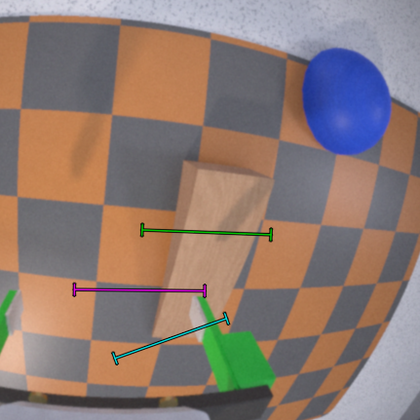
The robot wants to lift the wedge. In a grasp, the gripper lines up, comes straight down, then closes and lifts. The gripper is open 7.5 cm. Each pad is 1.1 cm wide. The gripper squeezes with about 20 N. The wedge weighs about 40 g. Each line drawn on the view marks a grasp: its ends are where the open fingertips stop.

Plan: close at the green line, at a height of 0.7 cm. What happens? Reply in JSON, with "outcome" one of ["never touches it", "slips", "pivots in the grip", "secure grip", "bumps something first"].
{"outcome": "secure grip"}
